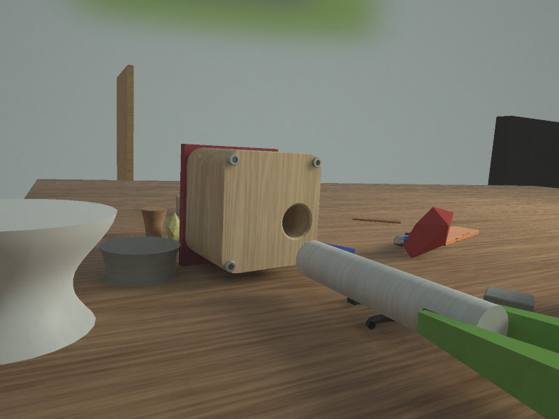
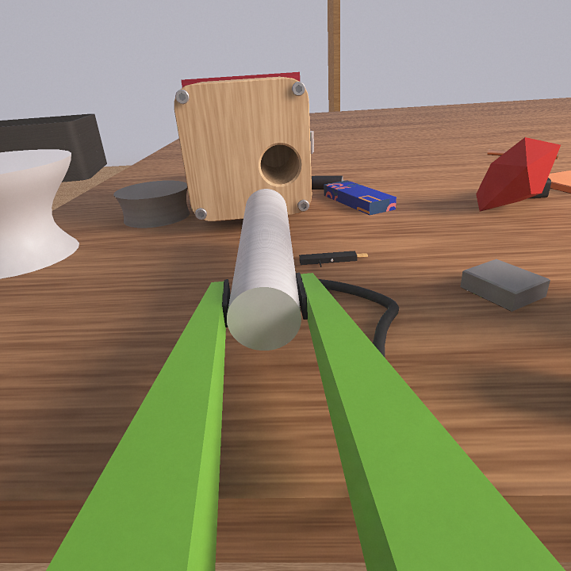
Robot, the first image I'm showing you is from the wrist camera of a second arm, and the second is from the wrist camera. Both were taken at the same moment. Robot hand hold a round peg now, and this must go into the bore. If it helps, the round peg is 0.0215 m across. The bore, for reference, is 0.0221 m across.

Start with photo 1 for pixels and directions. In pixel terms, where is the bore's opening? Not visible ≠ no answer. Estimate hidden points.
(297, 221)
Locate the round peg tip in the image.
(311, 258)
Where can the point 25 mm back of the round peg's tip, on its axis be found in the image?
(338, 270)
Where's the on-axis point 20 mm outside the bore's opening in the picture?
(316, 227)
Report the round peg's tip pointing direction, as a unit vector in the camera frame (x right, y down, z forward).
[-0.52, -0.15, 0.84]
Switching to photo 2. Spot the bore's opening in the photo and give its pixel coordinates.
(280, 165)
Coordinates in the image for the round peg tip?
(266, 209)
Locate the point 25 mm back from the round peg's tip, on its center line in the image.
(265, 224)
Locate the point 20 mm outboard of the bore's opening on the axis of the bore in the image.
(282, 172)
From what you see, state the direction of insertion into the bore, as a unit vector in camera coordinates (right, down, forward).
[-0.08, -0.46, 0.89]
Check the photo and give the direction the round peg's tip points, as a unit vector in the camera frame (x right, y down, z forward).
[-0.04, -0.46, 0.89]
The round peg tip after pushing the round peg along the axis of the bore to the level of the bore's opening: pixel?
(264, 194)
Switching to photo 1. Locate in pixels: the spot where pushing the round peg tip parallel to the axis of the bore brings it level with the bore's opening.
(282, 247)
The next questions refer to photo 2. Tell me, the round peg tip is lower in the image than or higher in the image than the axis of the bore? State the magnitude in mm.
Lower, 17 mm
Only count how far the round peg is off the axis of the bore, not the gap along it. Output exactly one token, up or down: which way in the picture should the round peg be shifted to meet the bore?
up
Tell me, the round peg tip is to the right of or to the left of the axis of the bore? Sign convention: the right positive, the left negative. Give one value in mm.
-9
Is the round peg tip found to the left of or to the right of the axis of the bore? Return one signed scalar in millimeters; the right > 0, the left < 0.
-9
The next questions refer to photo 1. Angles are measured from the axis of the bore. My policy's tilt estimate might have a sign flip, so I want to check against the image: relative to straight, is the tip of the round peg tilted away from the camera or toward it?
The tip is tilted away from the camera.
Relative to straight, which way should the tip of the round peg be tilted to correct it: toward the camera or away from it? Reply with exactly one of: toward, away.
toward
